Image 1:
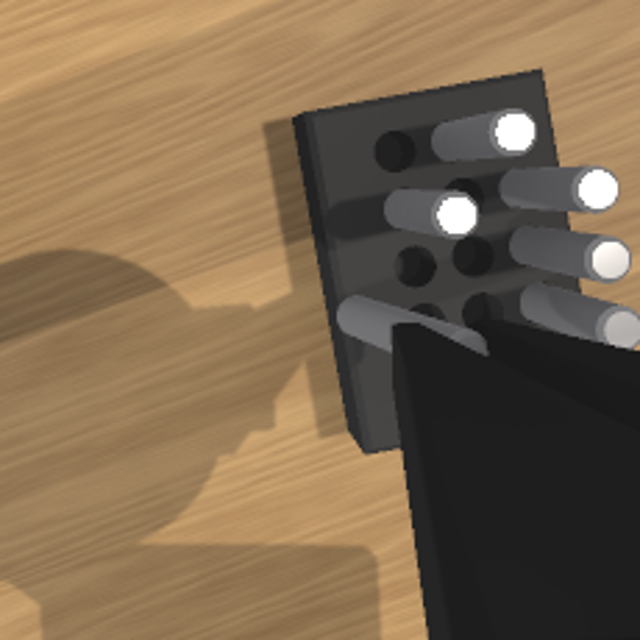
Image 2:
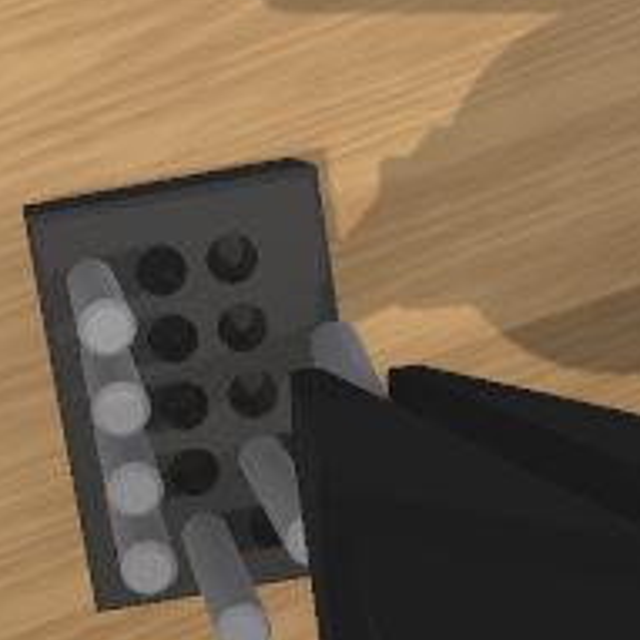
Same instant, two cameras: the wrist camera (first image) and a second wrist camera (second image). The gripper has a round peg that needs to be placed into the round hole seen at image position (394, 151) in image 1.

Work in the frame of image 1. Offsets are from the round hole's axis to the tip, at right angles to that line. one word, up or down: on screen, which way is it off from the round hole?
down
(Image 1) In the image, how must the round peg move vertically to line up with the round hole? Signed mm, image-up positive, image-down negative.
+37.2 mm
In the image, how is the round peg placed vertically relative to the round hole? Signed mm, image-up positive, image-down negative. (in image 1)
-37.2 mm
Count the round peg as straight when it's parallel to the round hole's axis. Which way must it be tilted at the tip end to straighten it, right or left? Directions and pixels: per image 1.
right
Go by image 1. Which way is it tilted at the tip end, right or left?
left
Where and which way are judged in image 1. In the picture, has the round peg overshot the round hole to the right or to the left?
It has overshot to the left.
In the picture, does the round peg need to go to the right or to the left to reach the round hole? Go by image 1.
It needs to go to the right.
